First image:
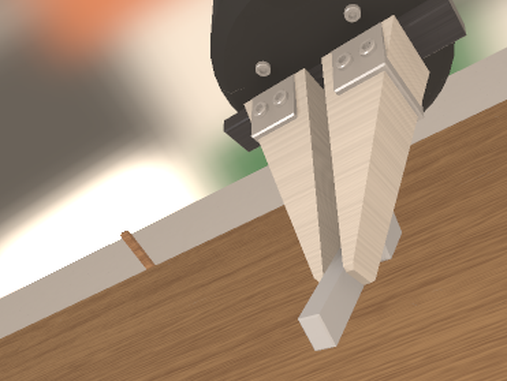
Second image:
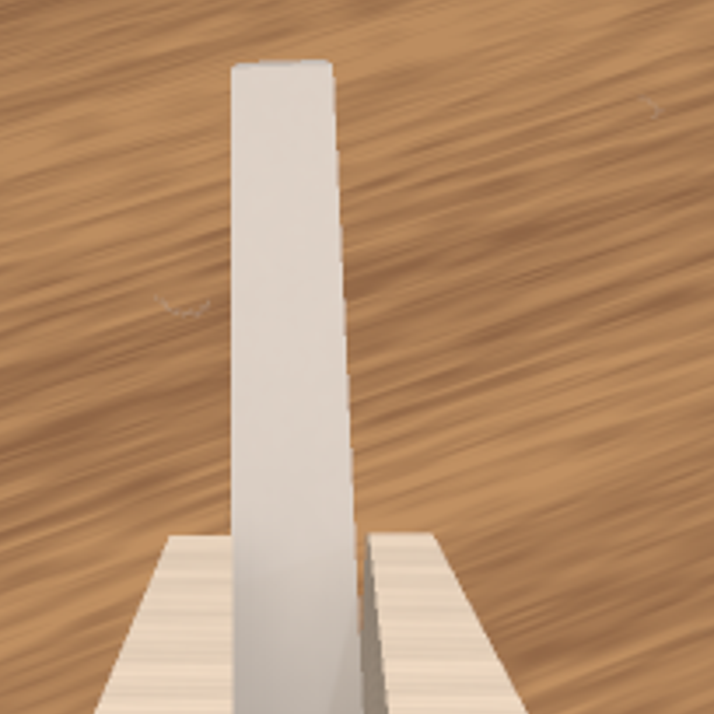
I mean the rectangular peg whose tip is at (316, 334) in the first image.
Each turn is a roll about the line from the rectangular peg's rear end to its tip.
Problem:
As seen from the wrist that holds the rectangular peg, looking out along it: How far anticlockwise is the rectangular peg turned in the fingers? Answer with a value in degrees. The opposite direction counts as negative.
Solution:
4
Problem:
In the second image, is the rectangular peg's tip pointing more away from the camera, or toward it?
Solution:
away
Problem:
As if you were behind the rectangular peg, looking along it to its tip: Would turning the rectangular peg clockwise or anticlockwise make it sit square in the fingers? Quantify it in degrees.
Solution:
clockwise, 4°
